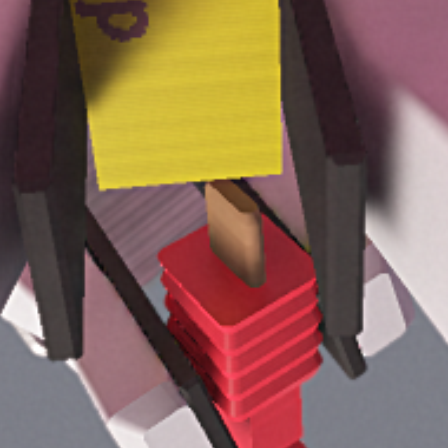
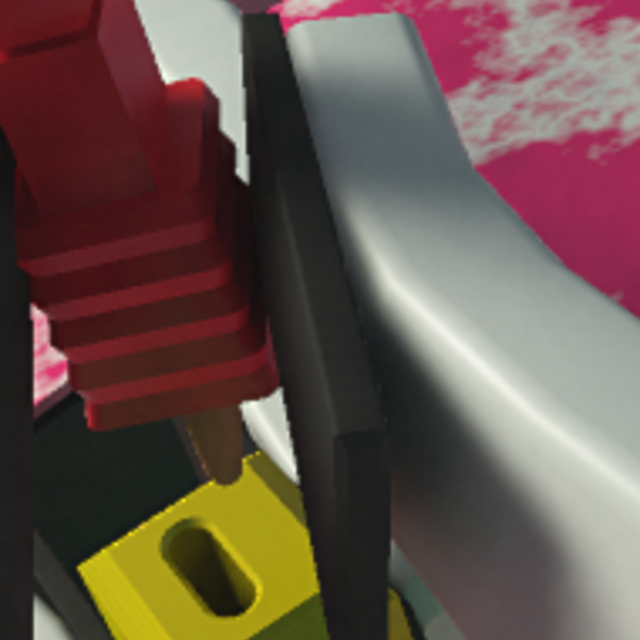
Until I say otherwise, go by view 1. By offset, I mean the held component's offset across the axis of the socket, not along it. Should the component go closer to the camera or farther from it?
Farther

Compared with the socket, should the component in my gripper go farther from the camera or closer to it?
It should go farther from the camera.

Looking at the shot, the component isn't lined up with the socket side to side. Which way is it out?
Right

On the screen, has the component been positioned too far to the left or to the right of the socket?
It has been positioned too far to the right.

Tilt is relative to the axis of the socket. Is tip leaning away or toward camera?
away

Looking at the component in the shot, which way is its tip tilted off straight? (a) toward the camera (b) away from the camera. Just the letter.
b
